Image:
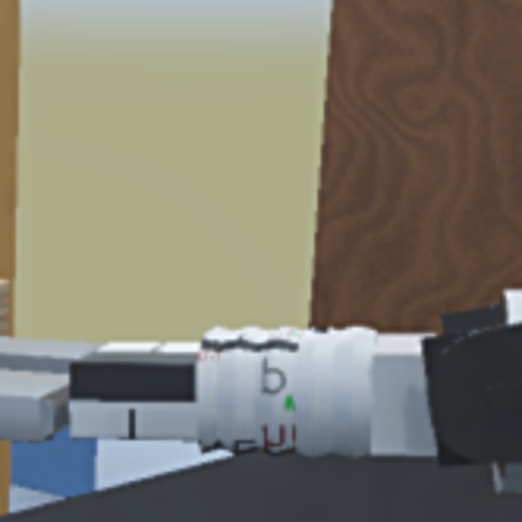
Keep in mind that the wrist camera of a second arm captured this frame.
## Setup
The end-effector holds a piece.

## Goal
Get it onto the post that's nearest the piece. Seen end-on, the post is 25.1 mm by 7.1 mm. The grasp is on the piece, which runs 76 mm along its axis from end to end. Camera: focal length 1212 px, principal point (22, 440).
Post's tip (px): (74, 408)
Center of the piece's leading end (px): (92, 387)
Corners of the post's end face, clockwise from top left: (52, 400), (95, 379), (94, 415), (50, 441)
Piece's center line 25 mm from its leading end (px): (249, 389)
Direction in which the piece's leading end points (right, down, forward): [-0.96, -0.02, 0.29]
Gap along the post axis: 1.7 mm
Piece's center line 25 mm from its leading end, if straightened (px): (248, 398)
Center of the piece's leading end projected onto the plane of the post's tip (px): (82, 386)

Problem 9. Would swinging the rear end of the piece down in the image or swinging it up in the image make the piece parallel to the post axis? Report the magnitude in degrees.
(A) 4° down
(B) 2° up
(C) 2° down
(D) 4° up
A

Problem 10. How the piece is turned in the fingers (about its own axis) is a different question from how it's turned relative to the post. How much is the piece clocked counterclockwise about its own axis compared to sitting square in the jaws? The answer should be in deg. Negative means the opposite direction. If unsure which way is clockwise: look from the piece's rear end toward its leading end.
-1

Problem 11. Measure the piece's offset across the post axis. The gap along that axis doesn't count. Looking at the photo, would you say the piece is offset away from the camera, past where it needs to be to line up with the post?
Yes

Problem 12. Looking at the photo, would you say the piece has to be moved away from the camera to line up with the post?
No

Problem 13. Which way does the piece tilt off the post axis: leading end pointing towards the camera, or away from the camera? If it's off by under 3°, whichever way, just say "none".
none
